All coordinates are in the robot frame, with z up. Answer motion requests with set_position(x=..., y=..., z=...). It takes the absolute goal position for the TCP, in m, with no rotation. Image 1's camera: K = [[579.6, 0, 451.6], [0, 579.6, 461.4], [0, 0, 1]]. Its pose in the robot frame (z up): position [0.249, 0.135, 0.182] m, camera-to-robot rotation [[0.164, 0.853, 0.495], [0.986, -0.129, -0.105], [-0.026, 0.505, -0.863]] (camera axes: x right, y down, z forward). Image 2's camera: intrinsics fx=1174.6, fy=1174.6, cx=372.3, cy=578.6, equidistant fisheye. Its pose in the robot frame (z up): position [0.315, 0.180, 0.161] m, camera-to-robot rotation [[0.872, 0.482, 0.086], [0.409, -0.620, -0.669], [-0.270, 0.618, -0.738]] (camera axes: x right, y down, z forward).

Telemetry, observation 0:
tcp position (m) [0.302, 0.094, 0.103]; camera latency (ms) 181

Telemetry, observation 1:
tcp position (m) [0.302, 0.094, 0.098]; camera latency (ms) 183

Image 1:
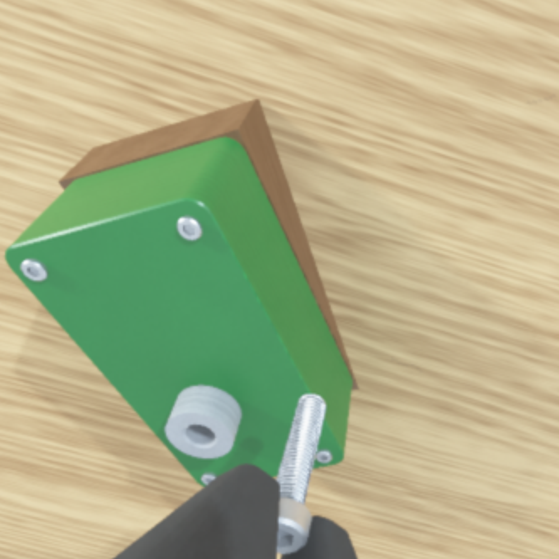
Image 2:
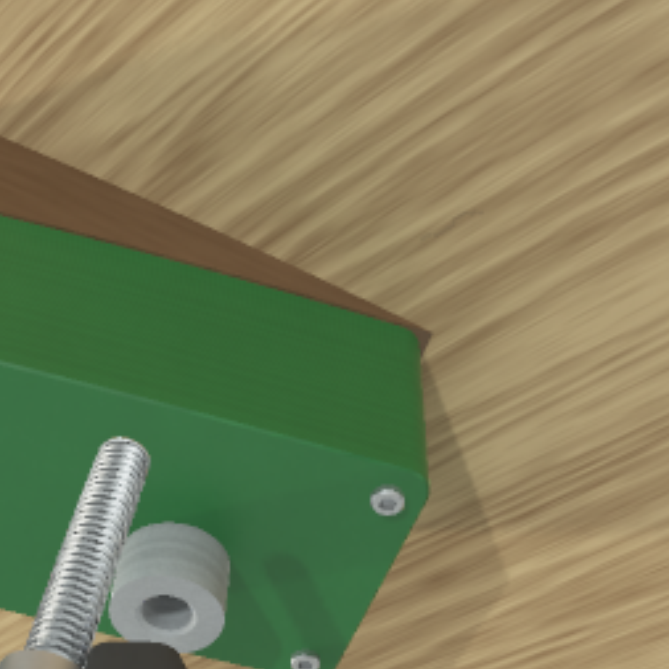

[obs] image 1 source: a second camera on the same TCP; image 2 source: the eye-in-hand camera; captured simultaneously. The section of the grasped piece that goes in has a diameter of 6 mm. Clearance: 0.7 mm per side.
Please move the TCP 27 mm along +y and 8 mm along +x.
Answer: set_position(x=0.310, y=0.121, z=0.098)
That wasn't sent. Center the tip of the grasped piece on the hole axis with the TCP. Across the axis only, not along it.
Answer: set_position(x=0.316, y=0.057, z=0.094)
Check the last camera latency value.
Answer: 183 ms
